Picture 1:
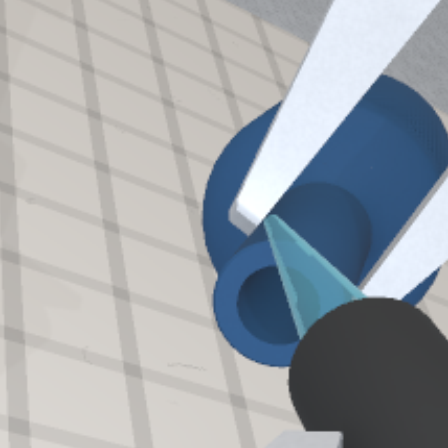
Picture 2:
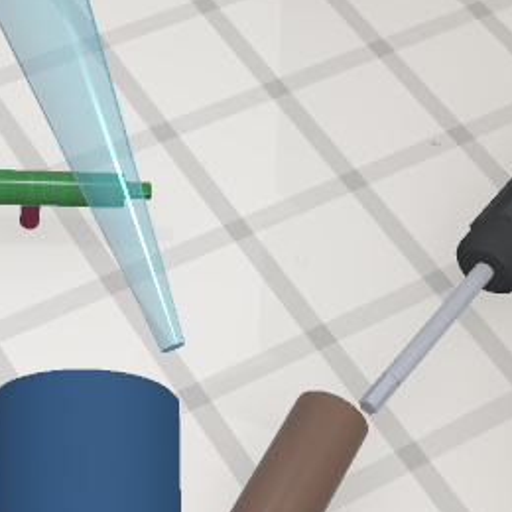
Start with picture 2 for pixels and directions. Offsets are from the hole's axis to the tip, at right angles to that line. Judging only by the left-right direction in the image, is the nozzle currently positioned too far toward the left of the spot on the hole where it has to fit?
No
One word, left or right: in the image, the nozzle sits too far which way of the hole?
right
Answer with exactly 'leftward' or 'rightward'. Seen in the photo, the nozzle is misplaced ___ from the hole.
rightward
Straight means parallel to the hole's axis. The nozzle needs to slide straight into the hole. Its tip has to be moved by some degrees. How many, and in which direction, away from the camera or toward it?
8 degrees, toward the camera.
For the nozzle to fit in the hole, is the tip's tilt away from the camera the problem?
Yes
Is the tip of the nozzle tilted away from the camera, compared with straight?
Yes
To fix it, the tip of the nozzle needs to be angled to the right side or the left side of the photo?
It needs to be angled to the left side.
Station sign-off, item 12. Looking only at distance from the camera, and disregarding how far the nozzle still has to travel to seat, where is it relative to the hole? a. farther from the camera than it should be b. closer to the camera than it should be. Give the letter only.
b
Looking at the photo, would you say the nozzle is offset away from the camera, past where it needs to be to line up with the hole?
No
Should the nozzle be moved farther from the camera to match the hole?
Yes
